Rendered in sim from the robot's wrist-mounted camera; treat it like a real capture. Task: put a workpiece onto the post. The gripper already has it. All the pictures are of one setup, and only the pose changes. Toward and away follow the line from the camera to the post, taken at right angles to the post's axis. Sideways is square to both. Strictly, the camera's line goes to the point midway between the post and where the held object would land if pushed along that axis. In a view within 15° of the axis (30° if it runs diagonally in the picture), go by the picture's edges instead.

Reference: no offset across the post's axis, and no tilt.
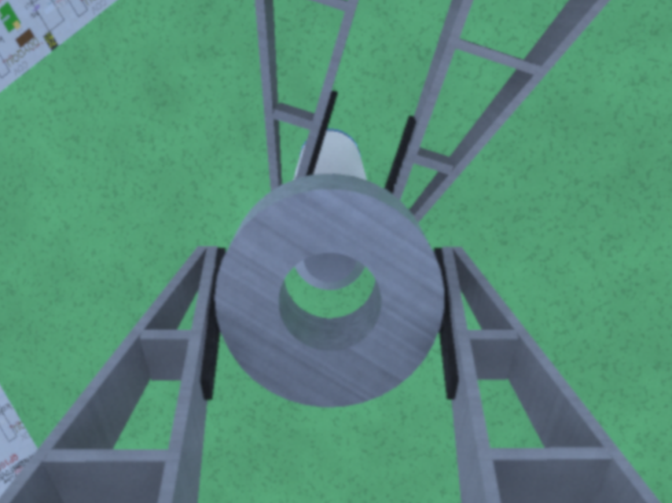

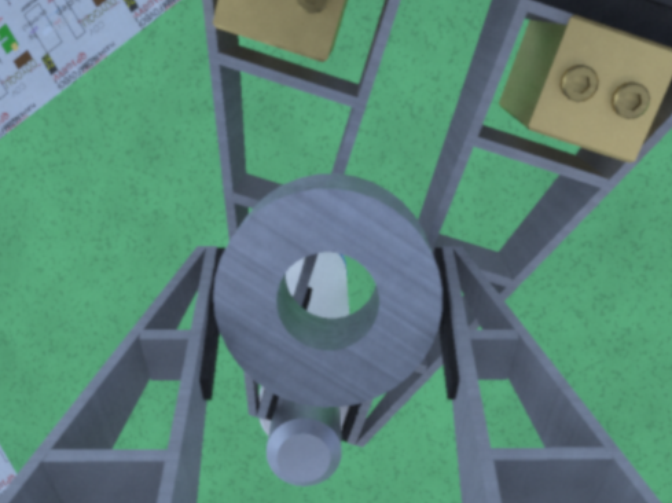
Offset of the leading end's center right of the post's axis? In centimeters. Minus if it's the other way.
0.3
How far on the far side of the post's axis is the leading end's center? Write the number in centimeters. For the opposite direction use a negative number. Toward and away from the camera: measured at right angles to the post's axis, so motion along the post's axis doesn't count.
-3.4

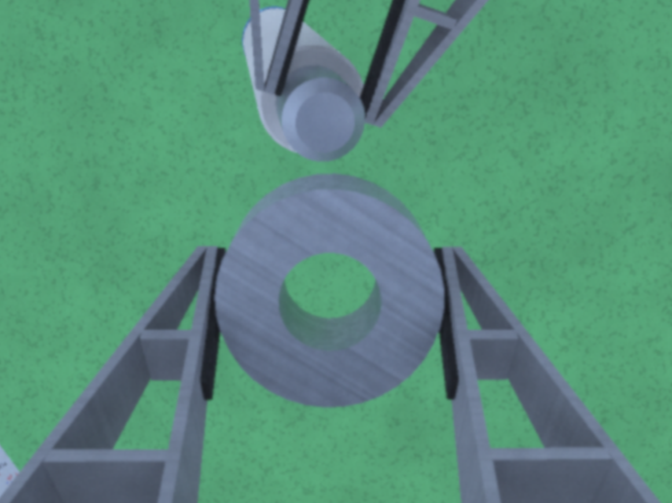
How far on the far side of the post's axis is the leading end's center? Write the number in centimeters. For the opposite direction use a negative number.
2.1

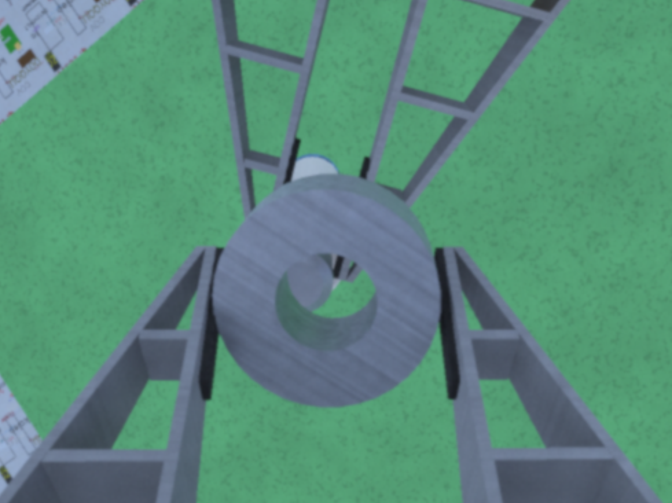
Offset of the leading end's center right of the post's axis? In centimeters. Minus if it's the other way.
0.7
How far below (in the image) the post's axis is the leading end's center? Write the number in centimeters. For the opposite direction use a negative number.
-1.0

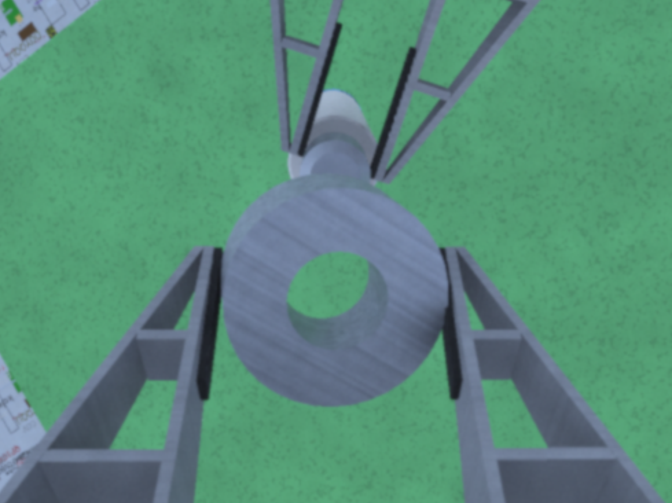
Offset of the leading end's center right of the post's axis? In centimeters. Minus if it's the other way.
-0.2
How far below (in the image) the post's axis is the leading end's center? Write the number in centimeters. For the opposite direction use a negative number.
1.2
